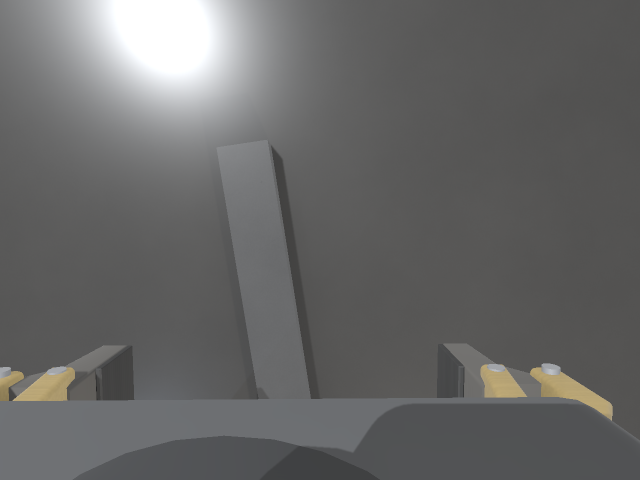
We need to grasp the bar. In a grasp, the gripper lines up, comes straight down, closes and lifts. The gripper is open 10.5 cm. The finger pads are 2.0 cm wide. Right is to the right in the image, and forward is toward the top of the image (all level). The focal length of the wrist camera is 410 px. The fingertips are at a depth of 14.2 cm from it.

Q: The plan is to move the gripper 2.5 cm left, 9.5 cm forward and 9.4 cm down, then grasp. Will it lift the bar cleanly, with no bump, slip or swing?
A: Yes
